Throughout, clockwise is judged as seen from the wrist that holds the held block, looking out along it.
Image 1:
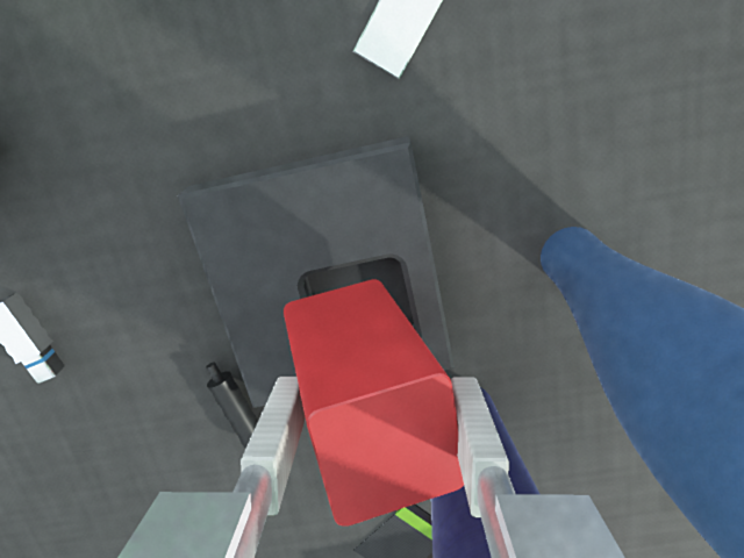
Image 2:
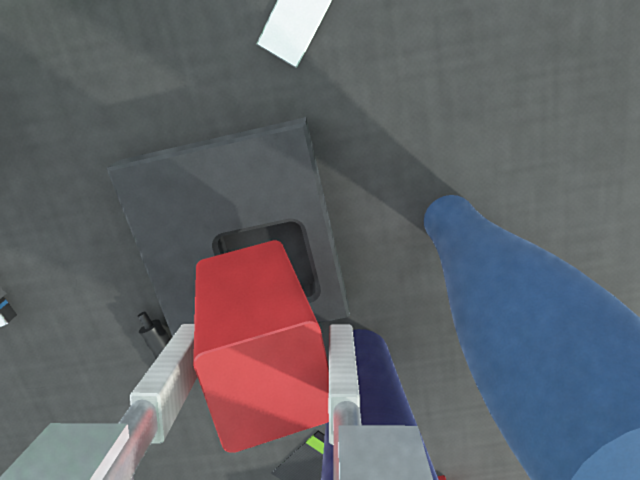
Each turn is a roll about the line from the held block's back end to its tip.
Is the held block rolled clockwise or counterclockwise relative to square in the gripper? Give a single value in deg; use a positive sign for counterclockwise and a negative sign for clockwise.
11

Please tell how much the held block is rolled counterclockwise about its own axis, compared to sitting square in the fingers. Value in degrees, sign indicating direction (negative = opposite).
11
